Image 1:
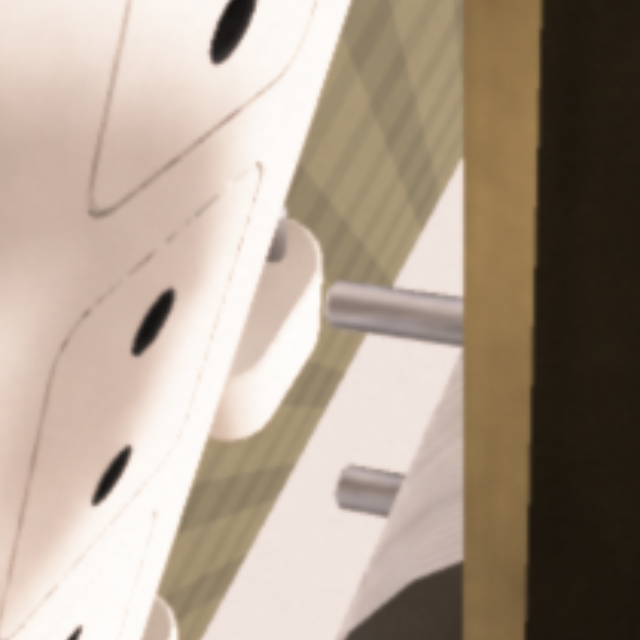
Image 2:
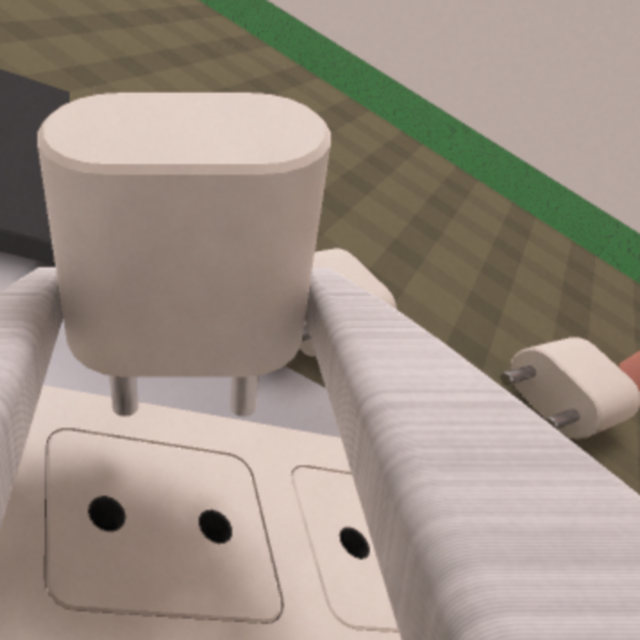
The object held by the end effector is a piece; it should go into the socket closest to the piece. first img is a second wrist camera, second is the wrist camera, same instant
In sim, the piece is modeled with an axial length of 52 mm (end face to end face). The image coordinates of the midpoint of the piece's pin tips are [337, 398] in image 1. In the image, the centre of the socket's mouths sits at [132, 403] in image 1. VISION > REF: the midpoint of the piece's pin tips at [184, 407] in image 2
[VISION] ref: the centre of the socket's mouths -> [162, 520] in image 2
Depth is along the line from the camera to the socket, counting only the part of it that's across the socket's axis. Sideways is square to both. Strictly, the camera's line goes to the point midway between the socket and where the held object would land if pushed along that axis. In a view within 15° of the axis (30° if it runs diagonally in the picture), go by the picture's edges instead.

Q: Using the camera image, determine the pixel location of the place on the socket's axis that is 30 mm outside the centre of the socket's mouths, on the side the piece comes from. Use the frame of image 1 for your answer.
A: [445, 568]
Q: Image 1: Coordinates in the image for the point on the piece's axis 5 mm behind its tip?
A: [388, 406]
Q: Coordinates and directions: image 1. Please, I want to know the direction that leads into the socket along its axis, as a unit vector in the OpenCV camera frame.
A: [-0.88, -0.47, 0.00]
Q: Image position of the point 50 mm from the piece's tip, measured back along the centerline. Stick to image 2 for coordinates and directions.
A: [184, 137]
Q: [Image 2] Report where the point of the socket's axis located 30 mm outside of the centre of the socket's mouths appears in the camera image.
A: [245, 402]
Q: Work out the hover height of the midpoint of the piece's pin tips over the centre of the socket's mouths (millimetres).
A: 14.1 mm
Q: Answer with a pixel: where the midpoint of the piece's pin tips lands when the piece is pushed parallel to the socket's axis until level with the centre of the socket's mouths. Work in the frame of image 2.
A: [151, 459]
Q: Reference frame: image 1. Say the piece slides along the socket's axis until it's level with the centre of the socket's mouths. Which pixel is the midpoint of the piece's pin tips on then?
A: [202, 326]
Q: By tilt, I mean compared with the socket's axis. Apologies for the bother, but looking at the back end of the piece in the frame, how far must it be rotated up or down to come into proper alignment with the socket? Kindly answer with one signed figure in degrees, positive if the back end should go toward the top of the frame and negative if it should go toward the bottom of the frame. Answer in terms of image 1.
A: -16°
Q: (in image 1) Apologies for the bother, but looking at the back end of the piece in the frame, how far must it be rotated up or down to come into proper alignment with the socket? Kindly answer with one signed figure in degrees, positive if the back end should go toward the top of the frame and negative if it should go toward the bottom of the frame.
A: -16°
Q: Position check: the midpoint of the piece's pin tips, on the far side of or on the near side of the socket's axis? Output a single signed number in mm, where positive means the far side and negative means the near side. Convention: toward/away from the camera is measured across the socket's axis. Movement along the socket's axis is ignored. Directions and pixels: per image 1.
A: 7.7
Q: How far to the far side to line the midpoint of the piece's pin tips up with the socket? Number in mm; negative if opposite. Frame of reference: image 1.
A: -7.7
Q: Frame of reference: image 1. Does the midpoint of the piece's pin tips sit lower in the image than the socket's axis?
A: no
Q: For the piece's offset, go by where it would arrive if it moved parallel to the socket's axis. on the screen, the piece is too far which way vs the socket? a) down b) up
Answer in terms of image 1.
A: b
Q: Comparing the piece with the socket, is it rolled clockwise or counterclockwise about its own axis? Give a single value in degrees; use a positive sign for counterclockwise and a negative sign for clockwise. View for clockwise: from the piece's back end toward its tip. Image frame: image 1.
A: -8
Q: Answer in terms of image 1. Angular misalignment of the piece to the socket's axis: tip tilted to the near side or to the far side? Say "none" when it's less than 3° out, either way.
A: far side
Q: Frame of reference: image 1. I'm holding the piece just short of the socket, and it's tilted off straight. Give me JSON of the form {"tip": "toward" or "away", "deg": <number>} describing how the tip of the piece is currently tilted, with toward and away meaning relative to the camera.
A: {"tip": "away", "deg": 17}
